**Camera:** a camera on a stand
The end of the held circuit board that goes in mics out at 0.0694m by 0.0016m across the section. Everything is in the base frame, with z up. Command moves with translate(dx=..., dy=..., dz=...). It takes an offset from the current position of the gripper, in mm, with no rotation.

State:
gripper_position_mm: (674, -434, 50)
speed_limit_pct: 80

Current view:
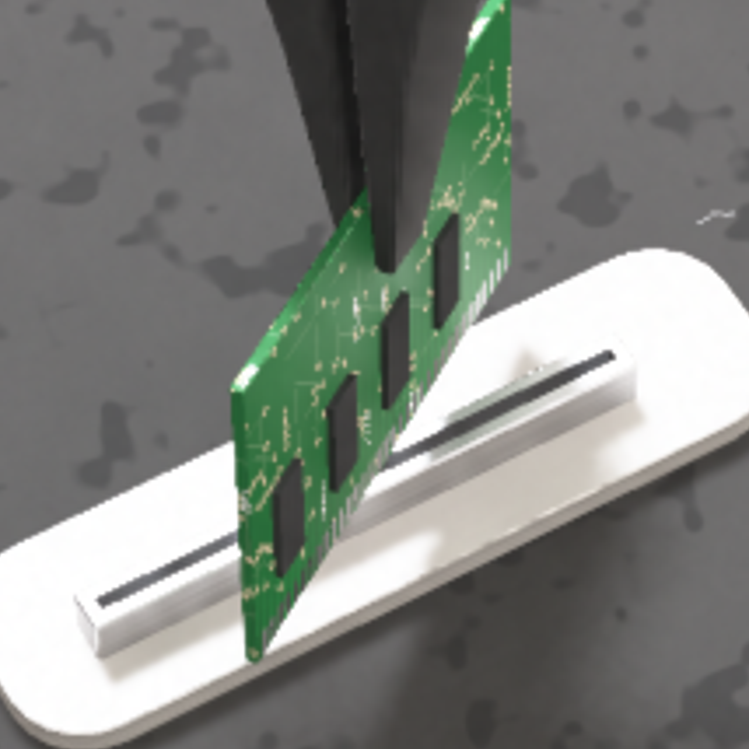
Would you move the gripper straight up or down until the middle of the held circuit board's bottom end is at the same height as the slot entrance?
translate(dx=0, dy=0, dz=-7)
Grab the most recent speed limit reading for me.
80%
